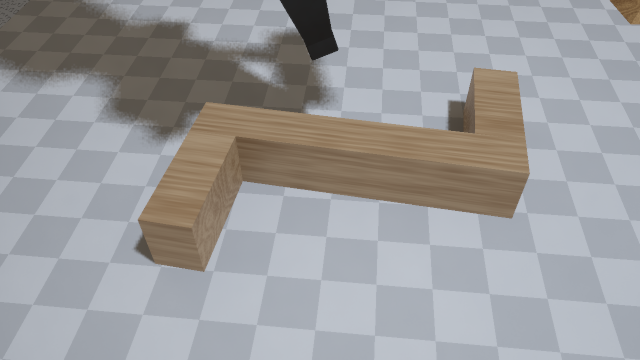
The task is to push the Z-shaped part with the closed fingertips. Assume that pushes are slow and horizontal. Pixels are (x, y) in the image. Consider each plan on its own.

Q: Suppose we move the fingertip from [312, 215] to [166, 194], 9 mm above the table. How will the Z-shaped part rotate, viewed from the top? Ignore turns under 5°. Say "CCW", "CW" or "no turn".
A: CW

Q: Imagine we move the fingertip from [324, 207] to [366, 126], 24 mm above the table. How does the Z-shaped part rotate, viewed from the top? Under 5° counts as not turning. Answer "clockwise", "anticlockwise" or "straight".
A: straight

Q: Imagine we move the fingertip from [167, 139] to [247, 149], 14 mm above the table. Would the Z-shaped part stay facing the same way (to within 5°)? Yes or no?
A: Yes

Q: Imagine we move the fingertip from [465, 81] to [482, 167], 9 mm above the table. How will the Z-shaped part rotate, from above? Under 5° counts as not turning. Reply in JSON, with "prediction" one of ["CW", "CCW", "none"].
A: {"prediction": "CW"}

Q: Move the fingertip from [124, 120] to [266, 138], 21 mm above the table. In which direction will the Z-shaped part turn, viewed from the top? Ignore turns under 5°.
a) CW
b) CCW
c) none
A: c

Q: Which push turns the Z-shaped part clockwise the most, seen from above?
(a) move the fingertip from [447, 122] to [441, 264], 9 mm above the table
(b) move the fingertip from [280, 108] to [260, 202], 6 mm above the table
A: (a)
